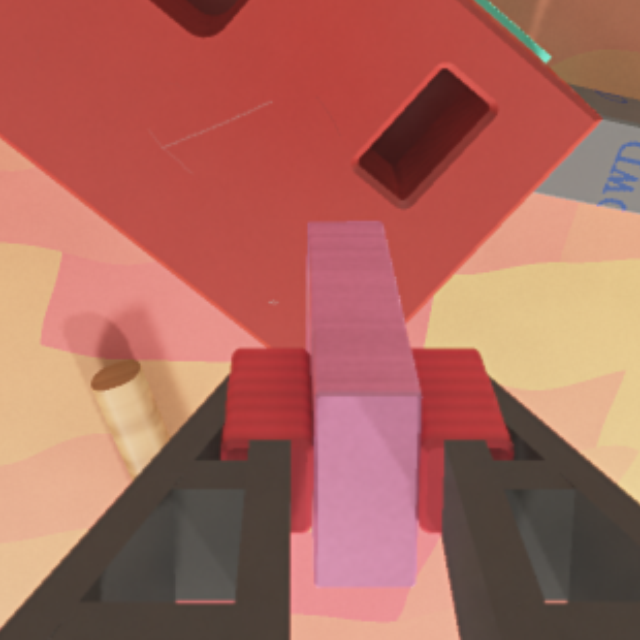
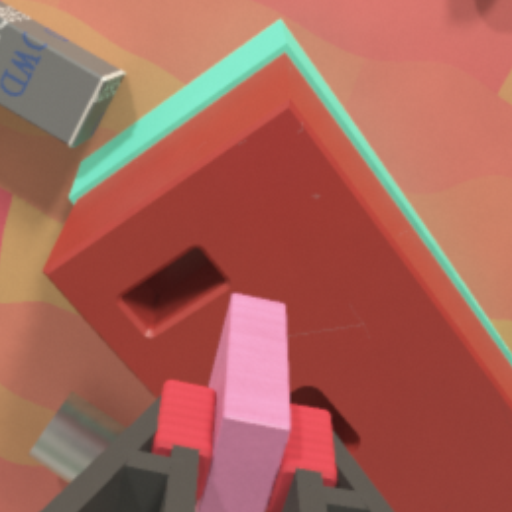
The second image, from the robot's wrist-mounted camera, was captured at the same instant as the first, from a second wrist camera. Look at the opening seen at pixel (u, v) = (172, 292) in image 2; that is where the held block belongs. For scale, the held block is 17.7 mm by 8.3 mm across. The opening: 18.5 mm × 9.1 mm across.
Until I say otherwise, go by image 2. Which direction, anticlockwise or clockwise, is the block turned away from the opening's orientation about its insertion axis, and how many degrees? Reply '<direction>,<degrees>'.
anticlockwise,41

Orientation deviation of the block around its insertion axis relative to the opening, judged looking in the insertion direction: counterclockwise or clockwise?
counterclockwise

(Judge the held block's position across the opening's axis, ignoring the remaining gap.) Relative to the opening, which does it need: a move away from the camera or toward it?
away

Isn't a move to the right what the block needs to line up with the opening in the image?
No

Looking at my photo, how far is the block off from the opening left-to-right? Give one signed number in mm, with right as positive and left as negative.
+13.3 mm

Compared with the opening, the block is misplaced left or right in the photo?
Right
